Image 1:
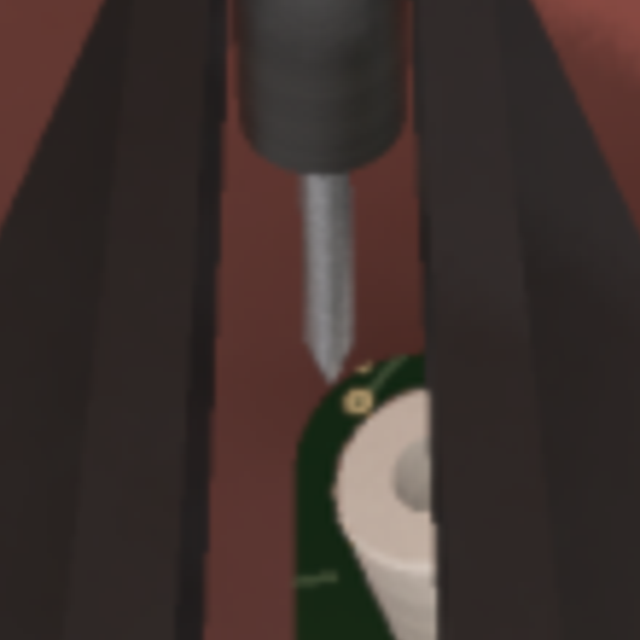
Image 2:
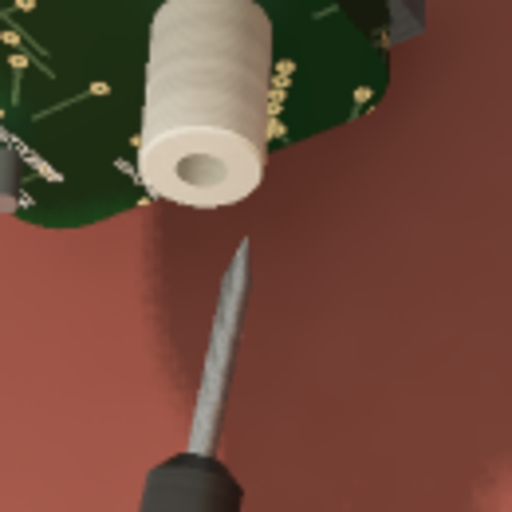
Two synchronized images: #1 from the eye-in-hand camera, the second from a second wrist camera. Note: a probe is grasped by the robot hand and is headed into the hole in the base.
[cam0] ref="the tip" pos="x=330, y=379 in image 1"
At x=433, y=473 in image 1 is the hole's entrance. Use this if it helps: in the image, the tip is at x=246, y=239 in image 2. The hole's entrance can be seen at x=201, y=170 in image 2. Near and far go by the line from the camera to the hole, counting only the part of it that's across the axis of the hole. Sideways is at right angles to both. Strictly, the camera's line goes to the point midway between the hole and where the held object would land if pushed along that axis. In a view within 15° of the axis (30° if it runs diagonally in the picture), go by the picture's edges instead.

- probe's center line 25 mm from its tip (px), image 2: x=191, y=500
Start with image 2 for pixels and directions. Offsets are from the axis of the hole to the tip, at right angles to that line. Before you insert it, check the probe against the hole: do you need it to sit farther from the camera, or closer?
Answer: Farther
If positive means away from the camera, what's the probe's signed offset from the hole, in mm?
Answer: -0.8 mm
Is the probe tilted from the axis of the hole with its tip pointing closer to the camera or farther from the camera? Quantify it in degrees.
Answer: closer, 11°
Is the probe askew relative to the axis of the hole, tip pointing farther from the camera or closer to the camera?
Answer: closer
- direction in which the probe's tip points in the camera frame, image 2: [0.20, -0.96, 0.18]
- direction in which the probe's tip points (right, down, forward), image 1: [-0.01, 0.77, 0.64]
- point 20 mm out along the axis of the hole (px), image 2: x=187, y=356
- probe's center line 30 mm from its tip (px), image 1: x=320, y=23
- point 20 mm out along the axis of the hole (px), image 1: x=352, y=285
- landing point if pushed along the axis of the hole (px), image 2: x=250, y=168
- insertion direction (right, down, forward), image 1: [0.21, 0.70, 0.68]
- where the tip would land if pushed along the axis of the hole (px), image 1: x=362, y=450
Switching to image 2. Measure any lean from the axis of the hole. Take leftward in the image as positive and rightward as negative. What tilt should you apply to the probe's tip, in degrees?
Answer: 8°
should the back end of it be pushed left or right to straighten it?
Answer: right
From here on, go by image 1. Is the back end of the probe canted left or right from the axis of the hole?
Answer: right
